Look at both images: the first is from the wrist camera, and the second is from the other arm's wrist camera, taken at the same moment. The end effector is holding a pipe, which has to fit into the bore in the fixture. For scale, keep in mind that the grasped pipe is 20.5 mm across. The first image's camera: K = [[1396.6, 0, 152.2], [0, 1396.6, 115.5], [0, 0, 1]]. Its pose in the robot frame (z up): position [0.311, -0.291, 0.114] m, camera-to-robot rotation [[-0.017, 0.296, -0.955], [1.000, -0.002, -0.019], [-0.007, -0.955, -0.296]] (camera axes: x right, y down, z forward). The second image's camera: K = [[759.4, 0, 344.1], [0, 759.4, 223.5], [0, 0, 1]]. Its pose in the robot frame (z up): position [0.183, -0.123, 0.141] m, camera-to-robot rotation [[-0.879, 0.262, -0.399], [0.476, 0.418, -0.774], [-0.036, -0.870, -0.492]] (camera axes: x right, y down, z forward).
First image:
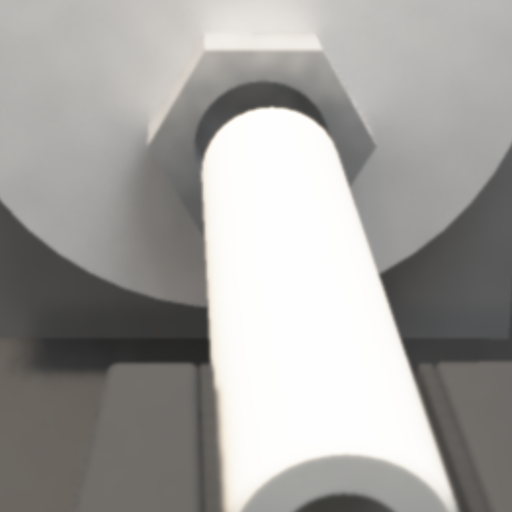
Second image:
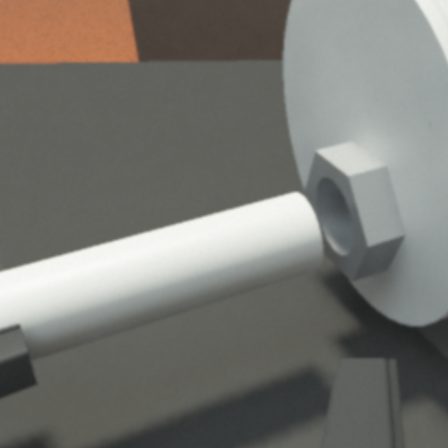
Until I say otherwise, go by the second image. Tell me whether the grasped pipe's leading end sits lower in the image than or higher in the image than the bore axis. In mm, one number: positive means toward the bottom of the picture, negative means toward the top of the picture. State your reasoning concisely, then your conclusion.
Tip at (305, 231), bore at (334, 216)
Gap along the axis ≈ 9.0 mm
Pushed straight in, it lands at (335, 222)
Its miss has a component of 6.4 px toward the bottom of the picture
Scale that way ≈ 3.83 px/mm
Offset = 6.4 / 3.83 = 1.7 mm
So: 1.7
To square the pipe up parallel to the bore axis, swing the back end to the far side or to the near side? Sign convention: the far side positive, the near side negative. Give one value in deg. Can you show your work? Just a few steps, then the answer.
If it were straight, the pipe would be seen about 70° from end-on
It's seen about 70° from end-on
Its back end leans 70 - 70 = 0°
So: 0
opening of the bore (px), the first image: (262, 146)
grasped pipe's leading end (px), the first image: (271, 174)
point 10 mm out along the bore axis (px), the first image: (265, 167)
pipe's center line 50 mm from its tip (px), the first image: (298, 320)
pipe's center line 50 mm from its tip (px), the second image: (109, 289)
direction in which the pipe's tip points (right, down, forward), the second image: [0.88, -0.26, 0.40]
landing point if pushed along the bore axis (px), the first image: (267, 155)
